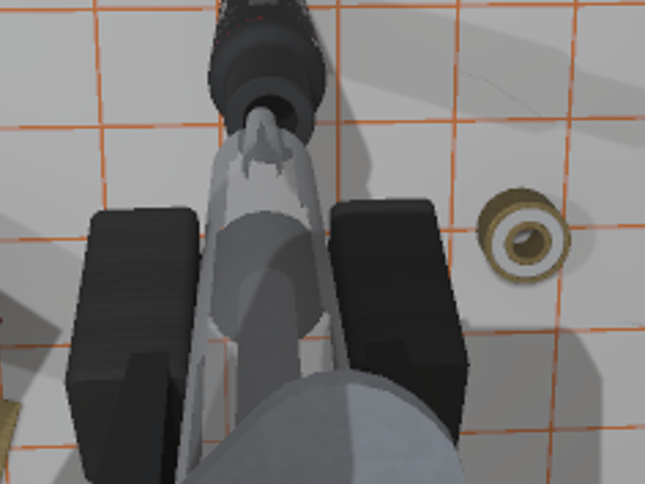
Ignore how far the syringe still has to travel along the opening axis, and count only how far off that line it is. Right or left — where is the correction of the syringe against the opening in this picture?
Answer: Right
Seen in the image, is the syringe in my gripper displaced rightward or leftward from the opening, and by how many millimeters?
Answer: Leftward, 1.2 mm
